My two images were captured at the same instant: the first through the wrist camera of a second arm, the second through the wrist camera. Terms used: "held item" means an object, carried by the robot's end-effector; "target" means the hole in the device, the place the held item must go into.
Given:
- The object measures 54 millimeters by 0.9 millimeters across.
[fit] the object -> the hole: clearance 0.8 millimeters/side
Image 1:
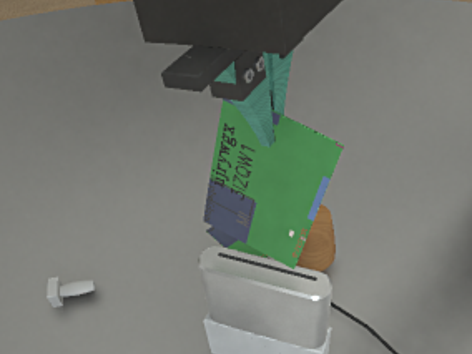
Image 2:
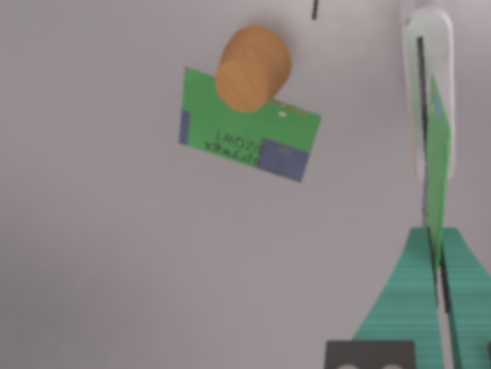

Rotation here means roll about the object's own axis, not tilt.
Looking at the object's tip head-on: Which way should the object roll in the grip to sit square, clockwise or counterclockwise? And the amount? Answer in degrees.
clockwise, 1 degree
